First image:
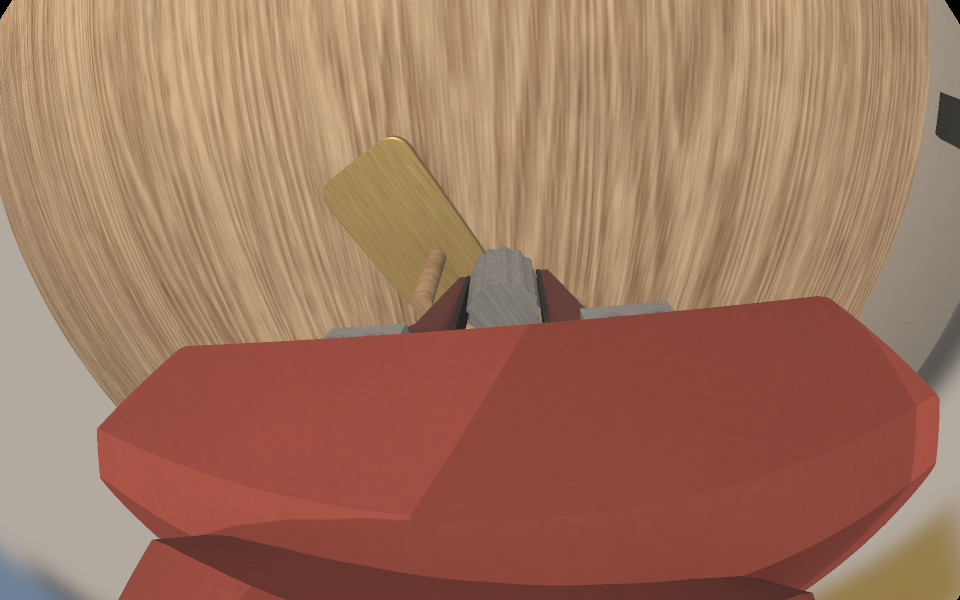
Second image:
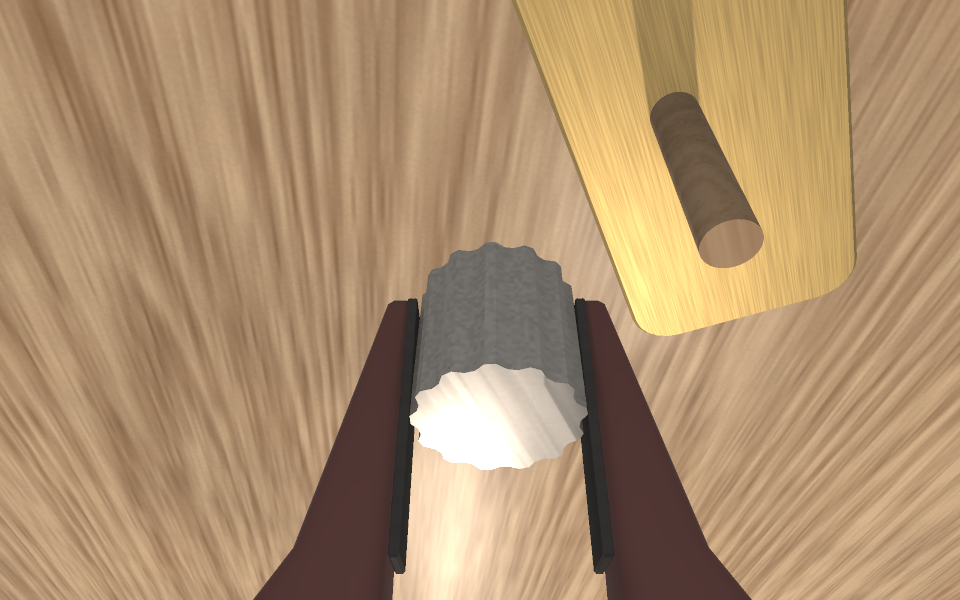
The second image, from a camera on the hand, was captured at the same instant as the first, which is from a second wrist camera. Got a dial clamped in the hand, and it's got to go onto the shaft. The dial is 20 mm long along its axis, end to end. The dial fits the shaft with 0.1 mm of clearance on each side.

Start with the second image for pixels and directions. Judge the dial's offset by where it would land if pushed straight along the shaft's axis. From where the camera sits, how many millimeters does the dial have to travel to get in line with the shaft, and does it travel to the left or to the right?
31.3 mm, to the right
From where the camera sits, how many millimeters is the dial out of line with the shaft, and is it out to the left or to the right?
31.3 mm, to the left
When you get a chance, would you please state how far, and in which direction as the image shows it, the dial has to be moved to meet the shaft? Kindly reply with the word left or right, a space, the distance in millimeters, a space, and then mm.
right 31.3 mm
